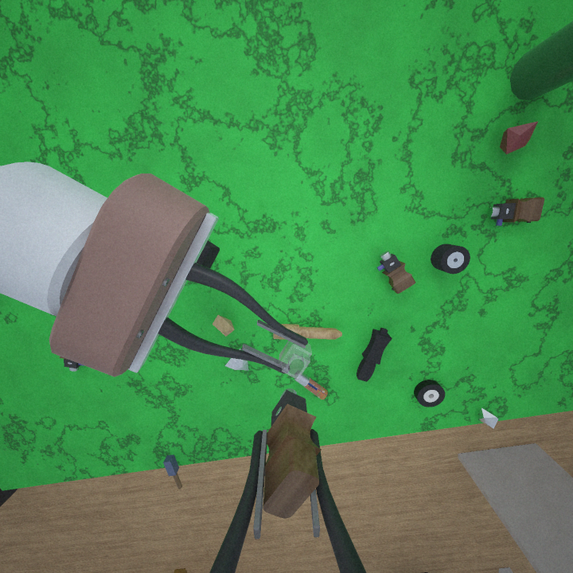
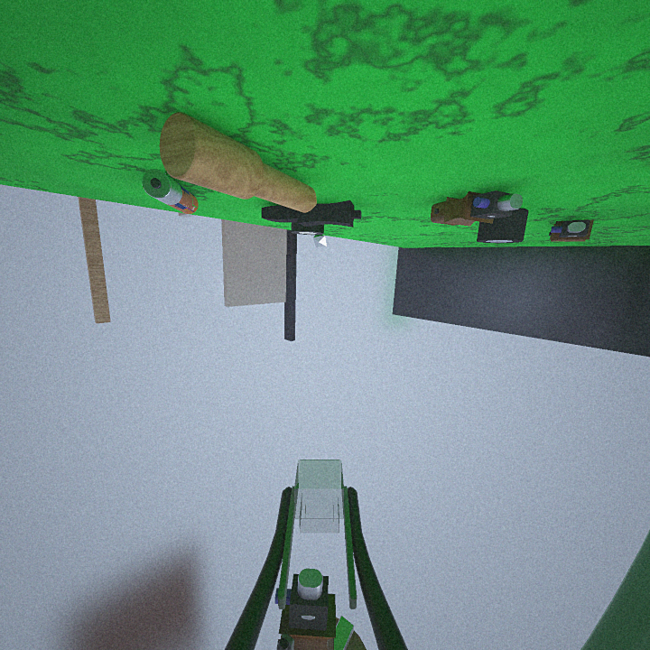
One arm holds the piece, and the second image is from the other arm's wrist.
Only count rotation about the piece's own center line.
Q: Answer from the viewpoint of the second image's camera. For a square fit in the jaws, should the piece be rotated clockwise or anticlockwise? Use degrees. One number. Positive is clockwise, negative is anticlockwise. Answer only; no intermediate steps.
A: 31
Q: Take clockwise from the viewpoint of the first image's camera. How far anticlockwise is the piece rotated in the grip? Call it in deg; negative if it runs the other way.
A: -31
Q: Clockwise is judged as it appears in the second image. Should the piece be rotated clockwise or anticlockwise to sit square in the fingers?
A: Clockwise
